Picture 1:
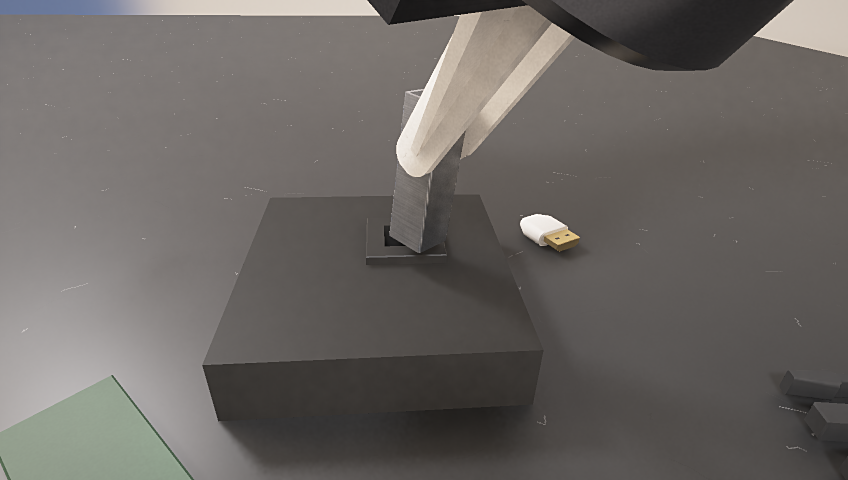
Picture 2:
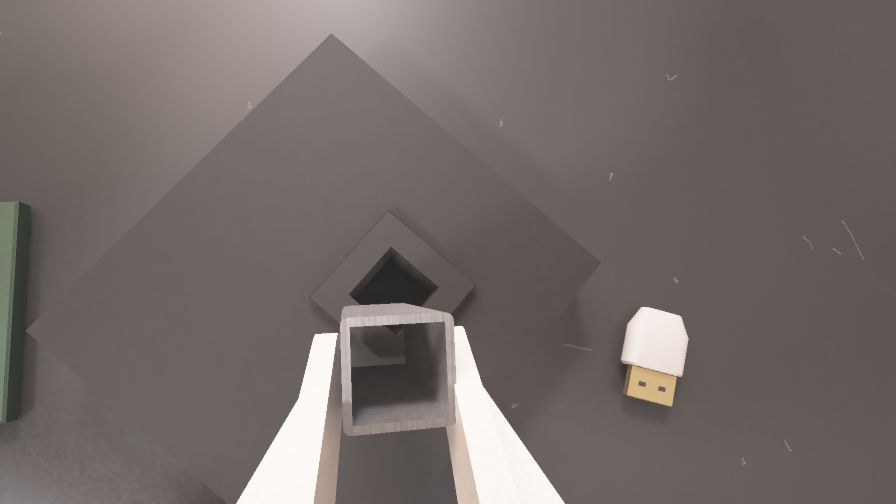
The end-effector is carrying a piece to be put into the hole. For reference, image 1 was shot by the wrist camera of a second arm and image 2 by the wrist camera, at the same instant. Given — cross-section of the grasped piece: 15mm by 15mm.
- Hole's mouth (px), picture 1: [404, 235]
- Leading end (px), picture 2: [376, 337]
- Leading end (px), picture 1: [417, 237]
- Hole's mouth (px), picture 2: [394, 291]
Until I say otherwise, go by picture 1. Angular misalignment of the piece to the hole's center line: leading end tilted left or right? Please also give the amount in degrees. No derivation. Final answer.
Left, 6 degrees
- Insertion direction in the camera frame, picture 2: [-0.12, 0.15, 0.98]
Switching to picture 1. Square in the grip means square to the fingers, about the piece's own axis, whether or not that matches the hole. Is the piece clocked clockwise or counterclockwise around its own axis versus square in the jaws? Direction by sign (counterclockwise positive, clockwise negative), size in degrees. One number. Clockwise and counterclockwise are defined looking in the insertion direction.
0
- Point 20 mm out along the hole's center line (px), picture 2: [396, 283]
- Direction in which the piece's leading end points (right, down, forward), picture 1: [-0.13, 0.85, 0.51]
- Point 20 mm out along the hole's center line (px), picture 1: [404, 187]
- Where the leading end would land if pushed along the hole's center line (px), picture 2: [376, 337]
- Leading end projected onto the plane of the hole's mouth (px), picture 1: [417, 250]
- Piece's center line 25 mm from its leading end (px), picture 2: [384, 350]
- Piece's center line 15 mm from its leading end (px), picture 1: [423, 199]
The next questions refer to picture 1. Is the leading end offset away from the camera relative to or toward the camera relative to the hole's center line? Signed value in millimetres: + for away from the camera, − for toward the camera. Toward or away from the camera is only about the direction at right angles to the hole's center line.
-10.7
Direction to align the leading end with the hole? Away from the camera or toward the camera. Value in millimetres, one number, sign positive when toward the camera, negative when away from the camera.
-10.7
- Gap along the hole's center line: 5.4 mm
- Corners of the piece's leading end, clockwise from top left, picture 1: [387, 234], [416, 222], [447, 239], [419, 253]
